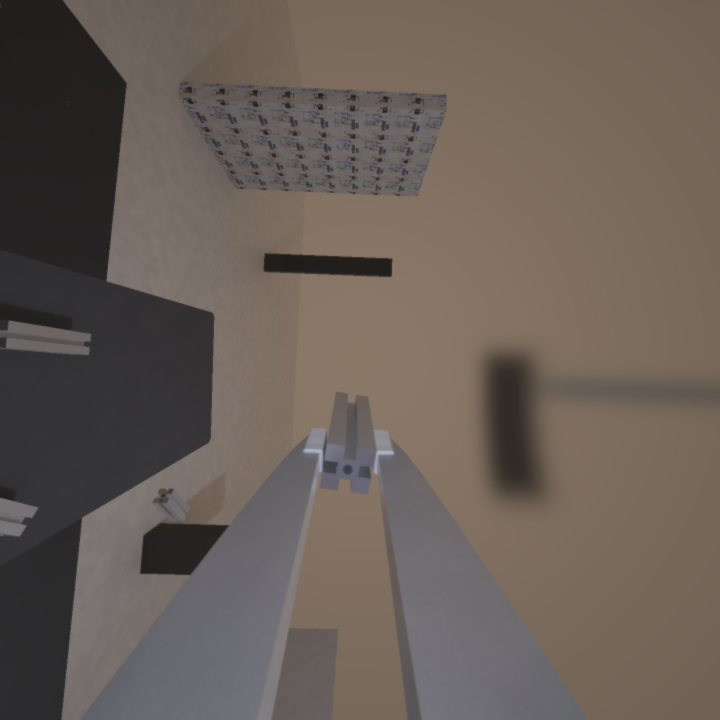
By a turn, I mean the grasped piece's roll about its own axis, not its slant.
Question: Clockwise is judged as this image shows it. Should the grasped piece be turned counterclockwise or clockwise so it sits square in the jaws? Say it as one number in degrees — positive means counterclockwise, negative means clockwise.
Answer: 7.6
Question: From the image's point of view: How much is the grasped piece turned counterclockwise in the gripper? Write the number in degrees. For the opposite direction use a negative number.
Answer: -7.6
